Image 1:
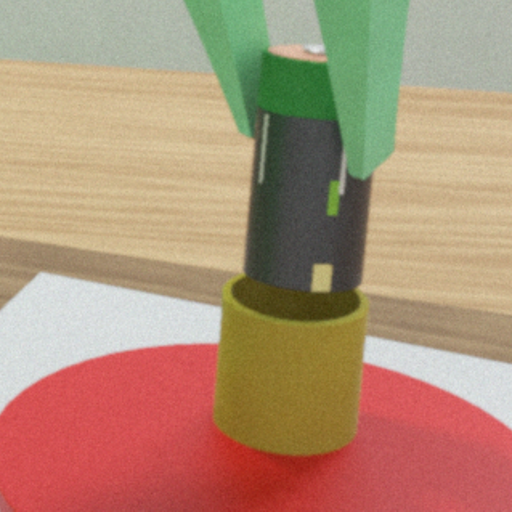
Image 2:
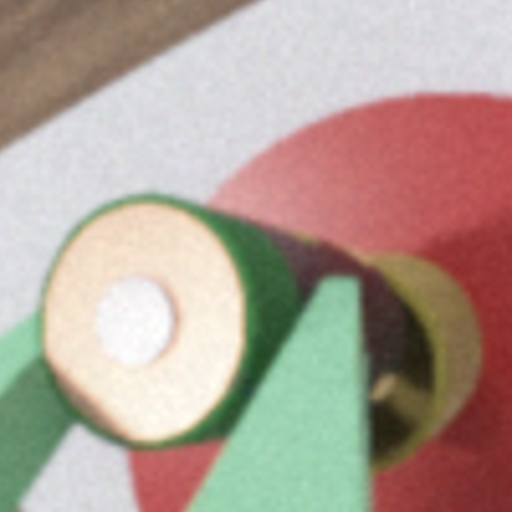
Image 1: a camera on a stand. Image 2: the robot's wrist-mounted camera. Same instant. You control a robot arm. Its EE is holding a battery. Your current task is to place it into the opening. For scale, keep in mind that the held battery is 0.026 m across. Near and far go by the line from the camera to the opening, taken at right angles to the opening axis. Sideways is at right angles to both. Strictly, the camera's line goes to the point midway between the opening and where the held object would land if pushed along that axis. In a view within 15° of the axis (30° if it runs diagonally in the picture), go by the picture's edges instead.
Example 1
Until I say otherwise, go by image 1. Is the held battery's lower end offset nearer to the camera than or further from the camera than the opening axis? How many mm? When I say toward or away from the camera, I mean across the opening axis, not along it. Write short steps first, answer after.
Image 1: tip at [301, 277], opening at [295, 295]
Image 2: tip at [317, 334], opening at [340, 369]
Let g be the gap along the axis, d the offset away from image 1's camera, and s the offset to the right in image 1
s ≈ 1.1 mm
In image 1 it looks 4.1 mm out along the axis: 0.92 g + 0.39 d = 4.1
In image 2 it looks -5.8 mm across the axis (down is positive): -0.97 d - 0.22 s = -5.8
Solving: g = 2.0 mm, d = 5.7 mm
=> Further, 5.7 mm
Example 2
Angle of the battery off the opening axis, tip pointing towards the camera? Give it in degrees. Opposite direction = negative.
8
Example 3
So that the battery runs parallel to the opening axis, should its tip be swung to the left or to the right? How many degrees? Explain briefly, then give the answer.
Tip at [301, 277]
50 mm back along its center line: [323, 53]
If it were straight, that would be at [321, 60]
The difference has a component of 1.7 px to the right
At about 4.79 px/mm, that's 1.7 / 4.79 = 0.4 mm
Its back end leans asin(0.4 / 50) = 0° that way
=> 0°
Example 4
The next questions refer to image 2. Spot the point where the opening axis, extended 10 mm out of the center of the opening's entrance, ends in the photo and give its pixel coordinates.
[320, 379]
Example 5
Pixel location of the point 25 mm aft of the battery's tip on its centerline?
[242, 329]
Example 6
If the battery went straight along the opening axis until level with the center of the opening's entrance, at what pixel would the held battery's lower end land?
[322, 333]
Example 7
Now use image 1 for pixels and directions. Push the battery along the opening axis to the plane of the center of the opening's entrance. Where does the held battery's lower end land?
[301, 285]
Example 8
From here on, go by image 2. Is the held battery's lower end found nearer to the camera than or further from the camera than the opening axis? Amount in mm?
Further, 0.6 mm
